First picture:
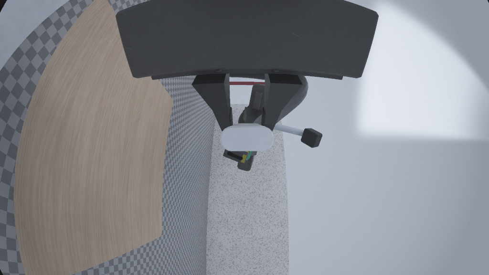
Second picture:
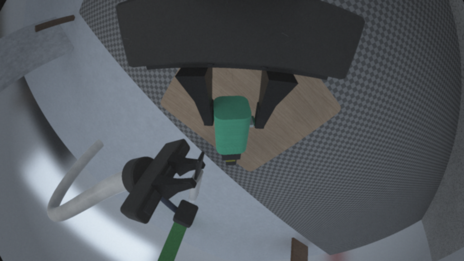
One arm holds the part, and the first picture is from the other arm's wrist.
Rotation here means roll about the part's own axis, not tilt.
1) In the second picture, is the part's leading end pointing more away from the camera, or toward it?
away
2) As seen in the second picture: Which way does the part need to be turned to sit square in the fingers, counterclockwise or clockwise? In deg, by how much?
clockwise, 8°
